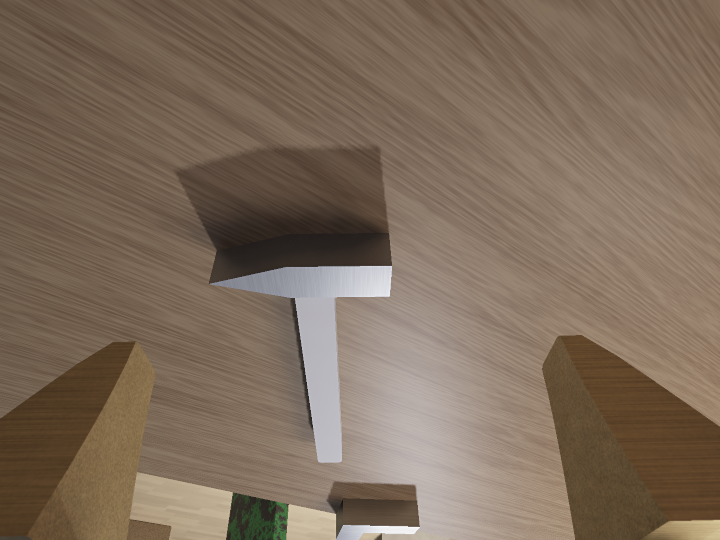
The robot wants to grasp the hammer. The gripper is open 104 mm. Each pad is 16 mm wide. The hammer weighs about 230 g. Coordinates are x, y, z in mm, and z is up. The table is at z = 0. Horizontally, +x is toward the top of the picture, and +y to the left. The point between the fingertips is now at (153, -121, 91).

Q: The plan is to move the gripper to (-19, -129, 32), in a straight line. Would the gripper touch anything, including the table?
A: No.

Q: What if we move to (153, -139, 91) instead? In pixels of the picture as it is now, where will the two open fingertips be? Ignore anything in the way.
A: (215, 355) and (616, 349)

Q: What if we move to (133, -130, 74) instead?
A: (209, 344) and (543, 339)

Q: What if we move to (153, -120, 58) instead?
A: (171, 263) and (514, 259)

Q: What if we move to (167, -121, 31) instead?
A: (184, 170) and (508, 168)
